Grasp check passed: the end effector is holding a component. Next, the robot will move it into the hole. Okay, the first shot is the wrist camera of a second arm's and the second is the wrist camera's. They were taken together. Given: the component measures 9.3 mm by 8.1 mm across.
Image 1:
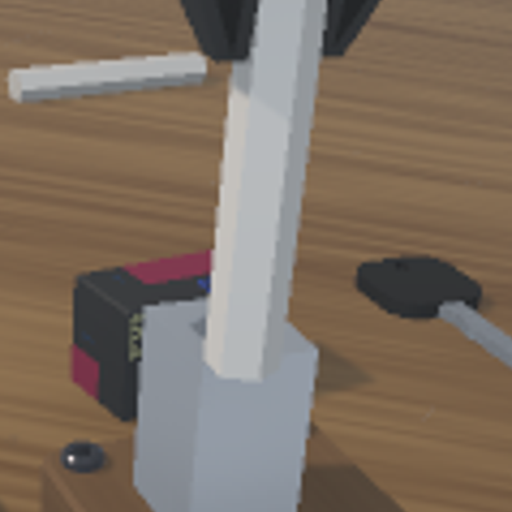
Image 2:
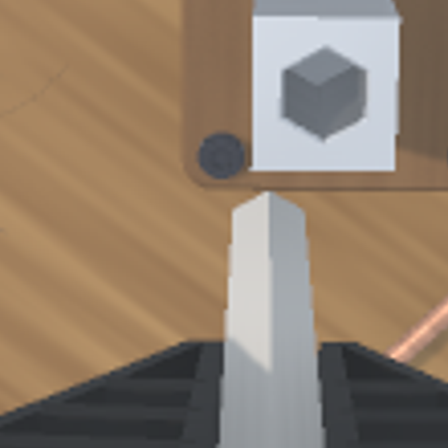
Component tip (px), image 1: [241, 364]
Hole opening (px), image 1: [230, 327]
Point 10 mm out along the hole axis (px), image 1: [237, 256]
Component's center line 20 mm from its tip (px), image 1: [259, 206]
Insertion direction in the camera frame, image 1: [-0.09, 0.84, 0.54]
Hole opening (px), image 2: [324, 95]
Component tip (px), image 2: [268, 228]
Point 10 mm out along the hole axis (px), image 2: [328, 119]
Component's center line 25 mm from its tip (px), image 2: [269, 318]
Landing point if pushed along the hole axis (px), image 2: [268, 220]
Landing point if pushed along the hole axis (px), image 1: [239, 385]
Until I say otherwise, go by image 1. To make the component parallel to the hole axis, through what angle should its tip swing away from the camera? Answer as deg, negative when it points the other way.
0
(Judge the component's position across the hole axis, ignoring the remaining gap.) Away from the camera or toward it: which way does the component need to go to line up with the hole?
away
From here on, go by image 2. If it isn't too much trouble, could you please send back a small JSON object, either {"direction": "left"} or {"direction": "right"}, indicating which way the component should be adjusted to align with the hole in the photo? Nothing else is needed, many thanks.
{"direction": "right"}
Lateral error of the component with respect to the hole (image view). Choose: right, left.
Left
